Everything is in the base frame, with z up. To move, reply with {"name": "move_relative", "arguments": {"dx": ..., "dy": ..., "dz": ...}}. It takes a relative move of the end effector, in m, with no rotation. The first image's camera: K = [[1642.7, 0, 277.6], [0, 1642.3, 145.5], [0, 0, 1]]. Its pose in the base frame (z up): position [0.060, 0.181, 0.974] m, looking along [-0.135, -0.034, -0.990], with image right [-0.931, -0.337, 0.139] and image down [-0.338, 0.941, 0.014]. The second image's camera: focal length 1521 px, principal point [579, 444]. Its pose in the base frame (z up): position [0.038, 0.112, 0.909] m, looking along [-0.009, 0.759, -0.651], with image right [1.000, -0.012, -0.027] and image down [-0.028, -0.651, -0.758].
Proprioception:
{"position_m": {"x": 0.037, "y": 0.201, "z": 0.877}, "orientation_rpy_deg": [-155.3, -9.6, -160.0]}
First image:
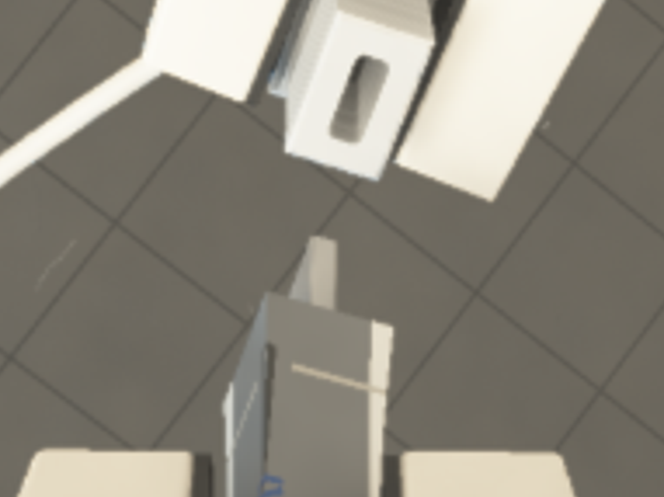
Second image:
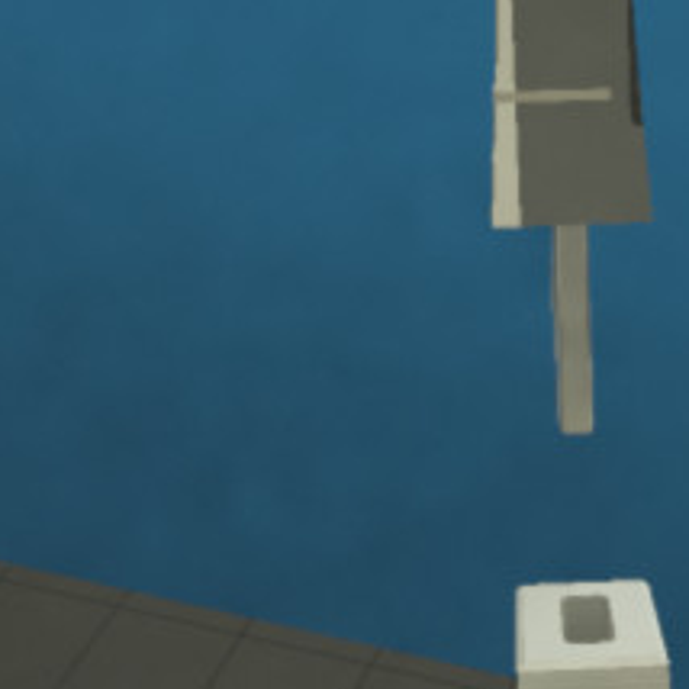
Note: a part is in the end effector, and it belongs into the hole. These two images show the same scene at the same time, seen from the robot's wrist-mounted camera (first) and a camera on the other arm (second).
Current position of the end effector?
{"x": 0.037, "y": 0.201, "z": 0.877}
